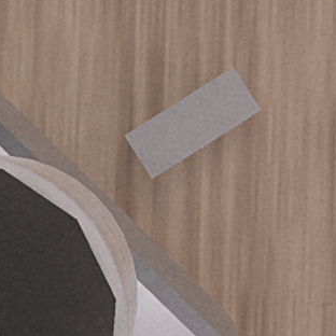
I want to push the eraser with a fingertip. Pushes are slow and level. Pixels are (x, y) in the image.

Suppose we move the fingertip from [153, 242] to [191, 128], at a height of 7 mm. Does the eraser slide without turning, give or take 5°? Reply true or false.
false
